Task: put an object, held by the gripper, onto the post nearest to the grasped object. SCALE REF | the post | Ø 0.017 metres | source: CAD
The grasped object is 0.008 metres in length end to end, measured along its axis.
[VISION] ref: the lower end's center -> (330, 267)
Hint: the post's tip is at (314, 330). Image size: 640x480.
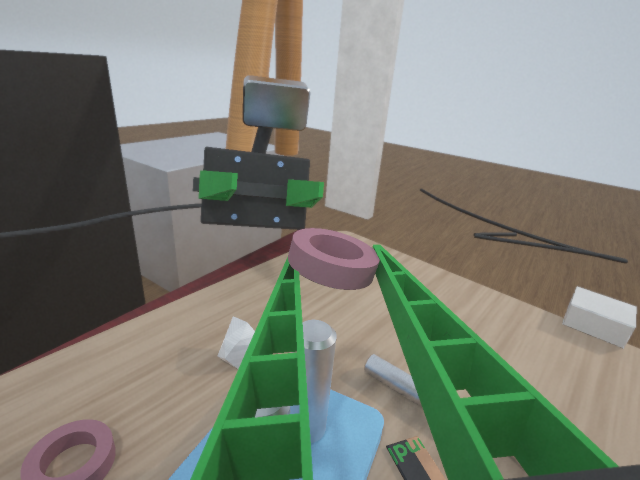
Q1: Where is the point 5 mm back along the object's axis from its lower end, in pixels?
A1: (334, 254)
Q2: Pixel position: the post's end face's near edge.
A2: (313, 341)
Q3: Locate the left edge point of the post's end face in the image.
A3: (298, 328)
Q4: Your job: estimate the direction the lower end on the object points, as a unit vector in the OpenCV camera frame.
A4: [-0.25, 0.90, 0.35]
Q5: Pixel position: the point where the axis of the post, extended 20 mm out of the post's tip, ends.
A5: (318, 285)
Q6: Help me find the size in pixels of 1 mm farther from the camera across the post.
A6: 1.7
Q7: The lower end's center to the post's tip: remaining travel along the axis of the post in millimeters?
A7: 25.6 mm
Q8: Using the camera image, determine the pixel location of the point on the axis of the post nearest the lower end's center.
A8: (319, 272)
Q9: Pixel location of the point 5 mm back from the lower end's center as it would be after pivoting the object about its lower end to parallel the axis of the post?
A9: (331, 254)
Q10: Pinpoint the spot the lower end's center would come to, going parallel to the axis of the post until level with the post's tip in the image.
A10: (324, 323)
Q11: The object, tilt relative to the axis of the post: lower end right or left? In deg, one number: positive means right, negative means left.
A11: -10
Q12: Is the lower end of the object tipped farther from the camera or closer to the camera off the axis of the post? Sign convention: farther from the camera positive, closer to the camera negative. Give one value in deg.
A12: -5
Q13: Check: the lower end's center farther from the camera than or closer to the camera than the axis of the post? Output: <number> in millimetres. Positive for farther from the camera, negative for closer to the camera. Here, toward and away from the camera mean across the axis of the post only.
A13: 4.4
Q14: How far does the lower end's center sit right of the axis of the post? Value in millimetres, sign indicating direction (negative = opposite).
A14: 3.6
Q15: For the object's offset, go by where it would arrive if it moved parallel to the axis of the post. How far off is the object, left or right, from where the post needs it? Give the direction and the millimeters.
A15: 3.6 mm right
